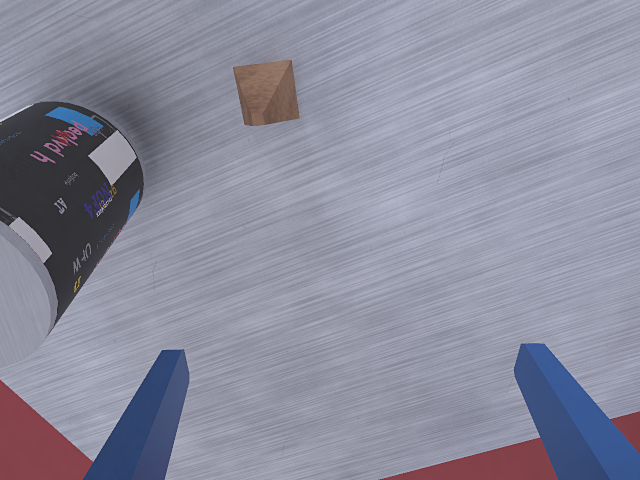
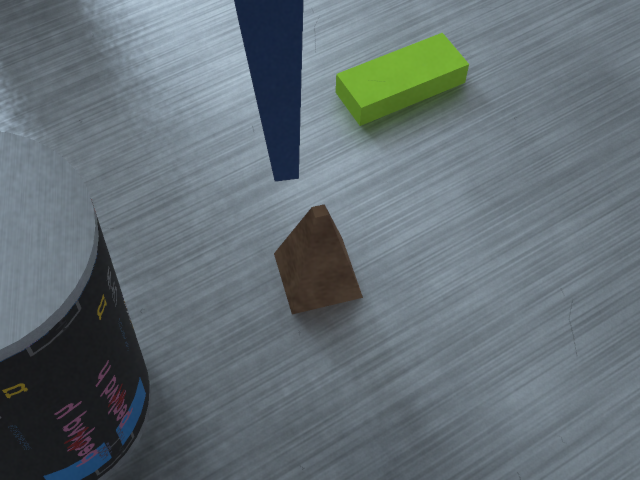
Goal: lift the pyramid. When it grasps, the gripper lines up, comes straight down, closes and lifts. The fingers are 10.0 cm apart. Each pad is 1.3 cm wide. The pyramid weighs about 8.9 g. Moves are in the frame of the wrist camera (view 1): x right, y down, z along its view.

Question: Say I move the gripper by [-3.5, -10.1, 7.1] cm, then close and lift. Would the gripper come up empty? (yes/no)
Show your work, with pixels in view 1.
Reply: Open fingertips: [154, 98] and [374, 95]
Their height above the table: 2.2 cm
Way in: clear.
The fingers overlap it by 2.3 cm from their tips.
Width at the pads: 1.7 cm
Once gripped, the pads press on it about 15° from head-on.
Weight: about 8.9 g
Center of mass: [264, 100], 0.3 cm horizontally from the middle of where it's gripped
The pads can hold that.
Answer: no
